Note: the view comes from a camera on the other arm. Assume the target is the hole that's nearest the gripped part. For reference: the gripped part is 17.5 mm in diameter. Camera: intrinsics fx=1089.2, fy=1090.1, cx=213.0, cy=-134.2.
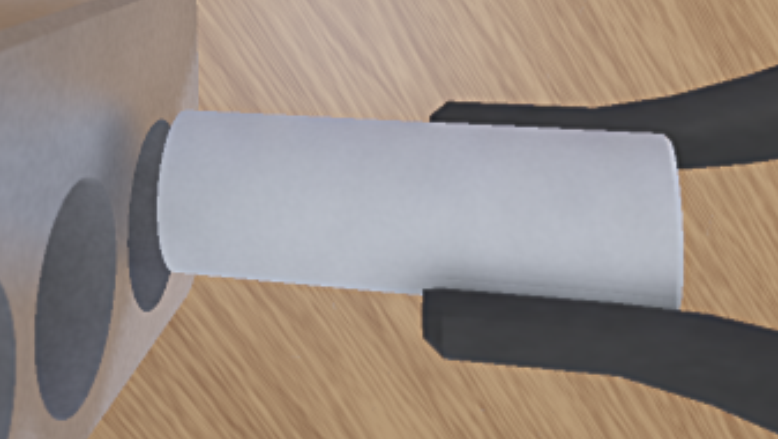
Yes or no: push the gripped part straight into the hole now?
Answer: No. Swing the gripped part's tail end 2° away from the viewer, pivoting on its leading end. Move the gripped part 3 mm toward the bottom of the picture and 4 mm away from the viewer. Then push it straight in.
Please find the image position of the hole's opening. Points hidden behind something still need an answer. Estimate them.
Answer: [156, 213]
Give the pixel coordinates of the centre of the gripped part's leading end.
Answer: [182, 189]
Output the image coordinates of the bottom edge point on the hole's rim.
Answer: [148, 312]
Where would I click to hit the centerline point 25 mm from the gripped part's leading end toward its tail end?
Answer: [406, 205]
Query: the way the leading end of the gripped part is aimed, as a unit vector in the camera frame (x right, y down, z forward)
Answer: [-0.96, 0.01, 0.27]
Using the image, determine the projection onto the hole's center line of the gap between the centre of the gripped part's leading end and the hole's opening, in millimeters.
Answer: 4
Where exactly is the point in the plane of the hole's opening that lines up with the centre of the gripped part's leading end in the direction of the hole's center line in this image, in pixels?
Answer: [149, 187]
